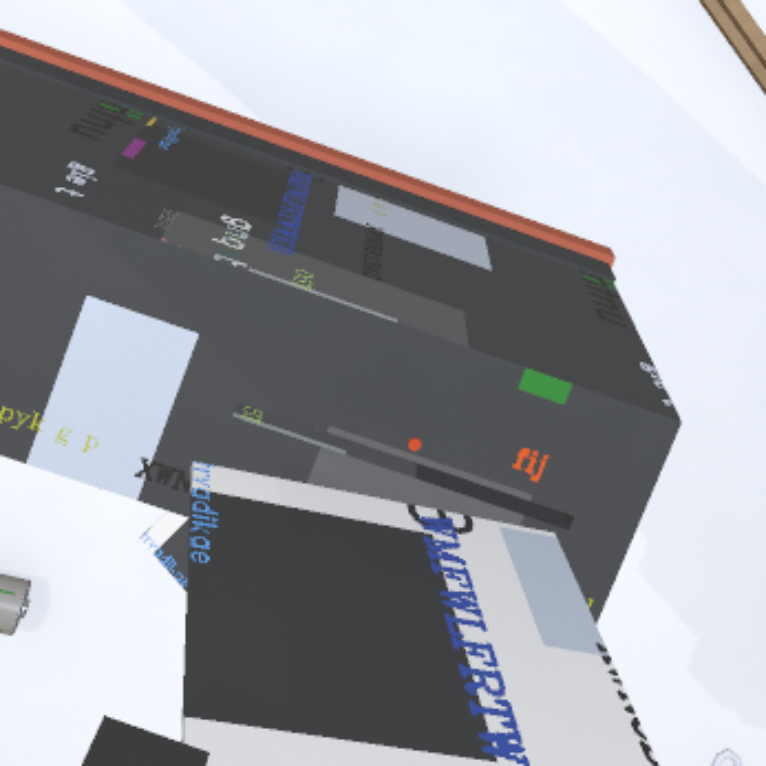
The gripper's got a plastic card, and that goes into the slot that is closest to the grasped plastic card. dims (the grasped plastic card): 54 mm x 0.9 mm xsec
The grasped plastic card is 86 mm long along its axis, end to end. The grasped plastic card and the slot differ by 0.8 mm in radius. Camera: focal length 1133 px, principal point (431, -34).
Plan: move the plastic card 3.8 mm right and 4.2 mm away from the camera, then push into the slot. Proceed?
No. Tilt the plastic card's tail end 9° left and 3° towards the camera, pivoting on its tip. Roll it 2° clockwise, as seen from its tail end. Then make that move, and push it straight in.
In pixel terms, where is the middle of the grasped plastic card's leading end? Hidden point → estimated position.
(379, 500)
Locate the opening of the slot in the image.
(405, 466)
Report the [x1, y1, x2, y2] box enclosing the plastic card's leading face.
[201, 462, 545, 535]
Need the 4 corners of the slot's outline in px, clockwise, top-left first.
(238, 401), (574, 516), (568, 530), (232, 416)
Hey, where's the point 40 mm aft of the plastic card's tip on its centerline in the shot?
(432, 734)
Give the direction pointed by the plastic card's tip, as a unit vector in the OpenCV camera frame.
[-0.18, -0.16, 0.97]
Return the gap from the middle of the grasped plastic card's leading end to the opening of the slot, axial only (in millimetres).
15.5 mm
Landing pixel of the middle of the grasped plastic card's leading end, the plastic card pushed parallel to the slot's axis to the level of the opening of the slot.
(381, 441)
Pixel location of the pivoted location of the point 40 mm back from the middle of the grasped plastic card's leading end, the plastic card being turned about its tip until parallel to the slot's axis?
(374, 721)
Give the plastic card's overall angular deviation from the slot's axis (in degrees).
9°
